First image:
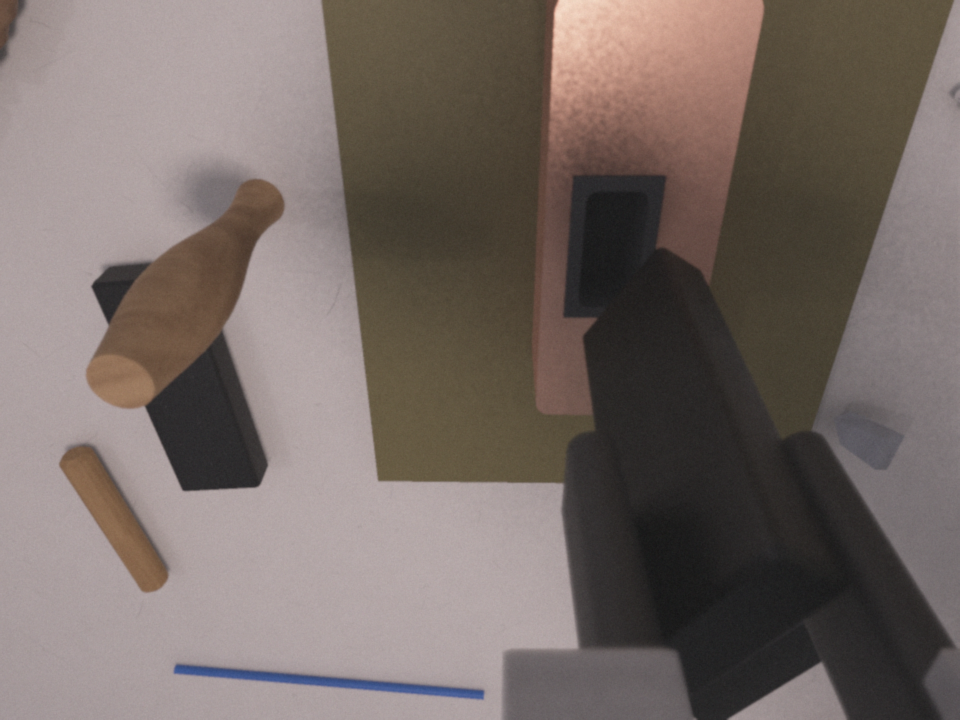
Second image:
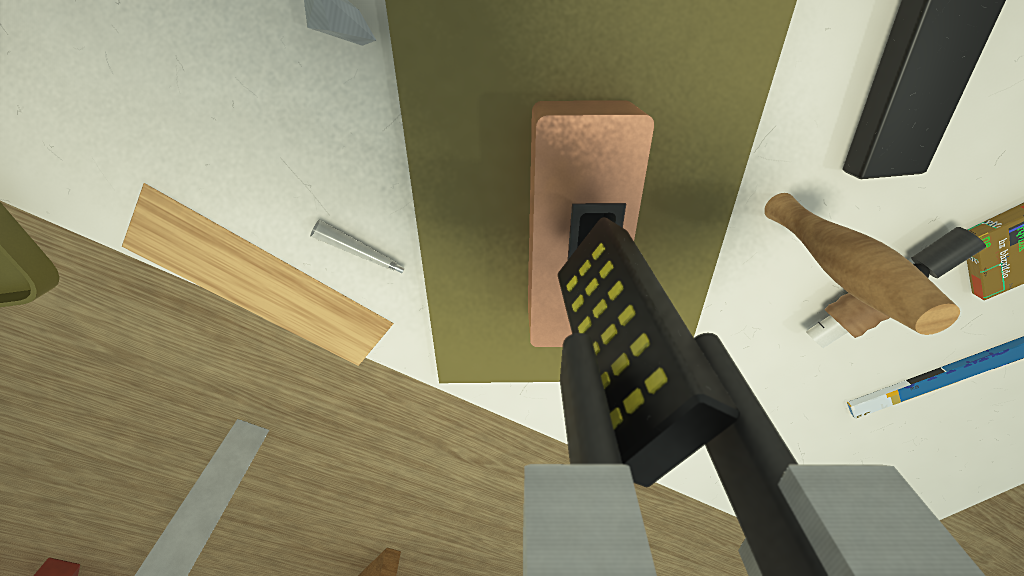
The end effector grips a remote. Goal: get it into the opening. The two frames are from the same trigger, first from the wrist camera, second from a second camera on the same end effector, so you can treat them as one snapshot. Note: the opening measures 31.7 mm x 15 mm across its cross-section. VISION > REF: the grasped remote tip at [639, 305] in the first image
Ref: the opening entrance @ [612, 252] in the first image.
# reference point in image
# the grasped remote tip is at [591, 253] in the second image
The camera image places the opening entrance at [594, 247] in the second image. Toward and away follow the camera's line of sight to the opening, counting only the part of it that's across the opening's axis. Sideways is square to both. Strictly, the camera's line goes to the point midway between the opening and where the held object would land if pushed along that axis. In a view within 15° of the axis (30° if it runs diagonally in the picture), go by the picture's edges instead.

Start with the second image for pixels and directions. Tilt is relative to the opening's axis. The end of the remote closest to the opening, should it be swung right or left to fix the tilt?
It should be swung right.

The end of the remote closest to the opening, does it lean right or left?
It leans left.

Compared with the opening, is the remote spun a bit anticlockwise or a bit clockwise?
clockwise

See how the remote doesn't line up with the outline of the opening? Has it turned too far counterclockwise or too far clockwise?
clockwise

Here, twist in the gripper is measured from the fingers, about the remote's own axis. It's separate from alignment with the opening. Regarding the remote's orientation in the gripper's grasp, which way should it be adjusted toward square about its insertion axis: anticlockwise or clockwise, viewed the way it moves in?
Anticlockwise

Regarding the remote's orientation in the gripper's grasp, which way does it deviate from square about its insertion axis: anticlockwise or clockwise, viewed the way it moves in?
Clockwise

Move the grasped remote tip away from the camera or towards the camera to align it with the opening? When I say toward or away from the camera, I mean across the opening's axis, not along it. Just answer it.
Away

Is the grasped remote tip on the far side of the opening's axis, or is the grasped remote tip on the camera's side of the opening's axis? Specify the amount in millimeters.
7.4 mm to the camera's side
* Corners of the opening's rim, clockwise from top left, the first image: [587, 191], [650, 191], [634, 307], [577, 307]
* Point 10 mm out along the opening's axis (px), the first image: [617, 270]
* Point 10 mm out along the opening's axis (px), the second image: [599, 258]
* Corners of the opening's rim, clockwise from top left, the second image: [580, 212], [617, 212], [607, 278], [574, 278]
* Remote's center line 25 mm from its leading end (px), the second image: [605, 289]
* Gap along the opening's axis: 16.5 mm
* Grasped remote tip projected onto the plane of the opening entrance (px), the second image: [584, 234]
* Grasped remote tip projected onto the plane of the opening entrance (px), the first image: [628, 274]

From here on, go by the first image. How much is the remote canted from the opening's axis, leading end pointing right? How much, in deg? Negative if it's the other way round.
+1.6
